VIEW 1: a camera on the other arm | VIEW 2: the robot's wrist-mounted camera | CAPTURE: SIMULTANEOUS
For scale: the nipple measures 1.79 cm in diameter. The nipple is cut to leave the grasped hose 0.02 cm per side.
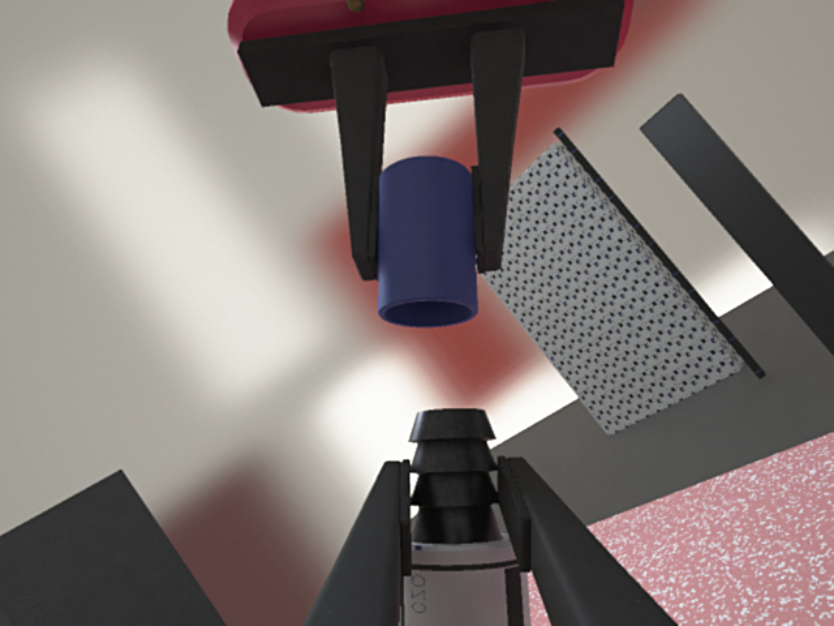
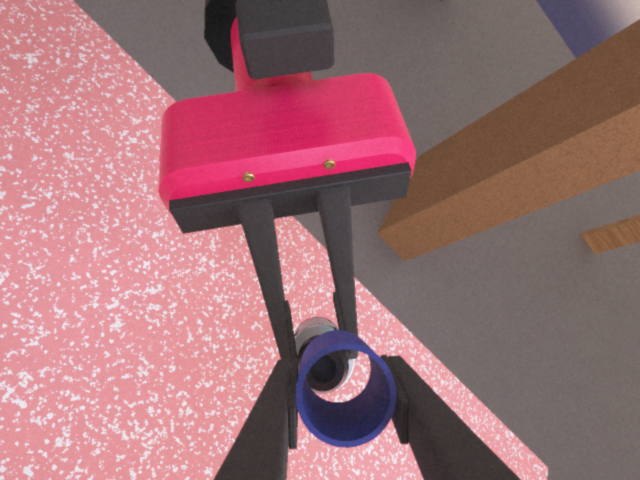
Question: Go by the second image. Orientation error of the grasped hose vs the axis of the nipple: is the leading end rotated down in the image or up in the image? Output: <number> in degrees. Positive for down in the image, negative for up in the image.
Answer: -1
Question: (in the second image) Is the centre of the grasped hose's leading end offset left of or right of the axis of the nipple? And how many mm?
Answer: Right, 3.5 mm
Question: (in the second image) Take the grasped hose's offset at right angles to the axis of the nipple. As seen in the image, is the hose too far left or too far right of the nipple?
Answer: Too far right
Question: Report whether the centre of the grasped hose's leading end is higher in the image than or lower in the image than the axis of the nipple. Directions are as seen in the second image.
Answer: Higher
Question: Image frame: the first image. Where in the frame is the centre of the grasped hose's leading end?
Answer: [428, 314]
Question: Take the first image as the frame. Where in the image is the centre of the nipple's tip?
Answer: [450, 412]
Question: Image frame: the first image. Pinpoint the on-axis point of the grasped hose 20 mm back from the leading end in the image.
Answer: [426, 227]
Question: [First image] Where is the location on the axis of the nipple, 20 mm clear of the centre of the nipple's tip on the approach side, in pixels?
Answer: [446, 317]
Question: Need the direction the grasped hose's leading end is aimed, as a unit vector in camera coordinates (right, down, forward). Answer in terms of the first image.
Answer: [0.02, 0.96, -0.30]
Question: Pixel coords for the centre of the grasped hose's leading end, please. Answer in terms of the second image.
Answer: [337, 368]
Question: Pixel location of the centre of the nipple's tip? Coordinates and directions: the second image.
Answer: [322, 369]
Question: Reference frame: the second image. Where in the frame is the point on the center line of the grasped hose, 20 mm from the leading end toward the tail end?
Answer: [342, 383]
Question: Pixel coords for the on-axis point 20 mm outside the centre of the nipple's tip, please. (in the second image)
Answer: [325, 380]
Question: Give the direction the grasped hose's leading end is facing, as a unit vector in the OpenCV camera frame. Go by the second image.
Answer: [-0.03, 0.12, 0.99]
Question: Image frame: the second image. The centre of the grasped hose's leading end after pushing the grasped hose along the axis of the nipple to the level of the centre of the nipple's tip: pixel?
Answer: [333, 358]
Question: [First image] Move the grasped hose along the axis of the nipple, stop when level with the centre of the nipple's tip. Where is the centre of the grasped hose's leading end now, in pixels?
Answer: [431, 411]
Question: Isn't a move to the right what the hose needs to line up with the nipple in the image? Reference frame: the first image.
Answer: Yes
